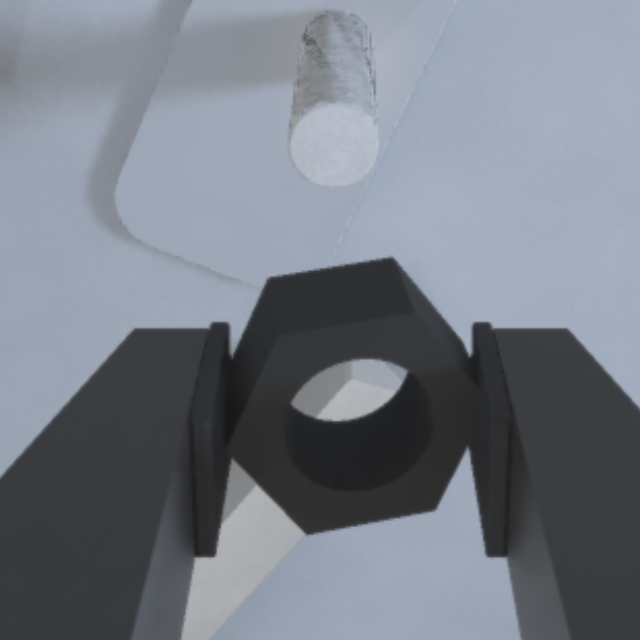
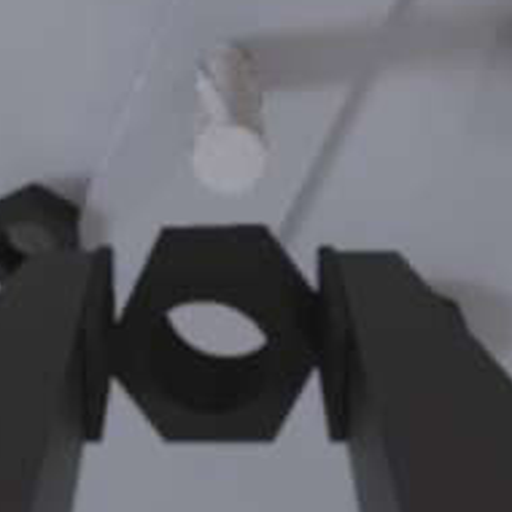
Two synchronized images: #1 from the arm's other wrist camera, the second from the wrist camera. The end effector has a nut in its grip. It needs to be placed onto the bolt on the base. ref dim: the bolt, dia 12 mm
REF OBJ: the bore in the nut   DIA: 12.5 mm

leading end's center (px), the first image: [342, 360]
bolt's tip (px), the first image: [332, 146]
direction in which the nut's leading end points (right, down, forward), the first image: [-0.15, -0.29, 0.94]
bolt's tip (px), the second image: [230, 160]
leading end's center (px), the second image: [222, 304]
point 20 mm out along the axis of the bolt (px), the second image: [232, 218]
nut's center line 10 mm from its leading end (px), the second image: [208, 358]
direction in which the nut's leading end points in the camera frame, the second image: [0.15, -0.26, 0.95]
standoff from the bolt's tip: 46 mm
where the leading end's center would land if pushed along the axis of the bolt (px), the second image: [220, 144]
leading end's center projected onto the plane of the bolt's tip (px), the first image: [344, 165]
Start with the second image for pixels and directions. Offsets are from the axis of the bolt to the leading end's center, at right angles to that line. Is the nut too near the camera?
Yes
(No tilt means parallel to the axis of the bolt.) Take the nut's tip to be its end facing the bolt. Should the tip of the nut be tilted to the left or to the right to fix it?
The tip should be tilted to the left.
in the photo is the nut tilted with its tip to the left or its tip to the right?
right
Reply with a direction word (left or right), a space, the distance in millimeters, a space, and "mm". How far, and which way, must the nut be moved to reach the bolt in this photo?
right 1 mm
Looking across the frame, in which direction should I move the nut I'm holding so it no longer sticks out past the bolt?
To the right.
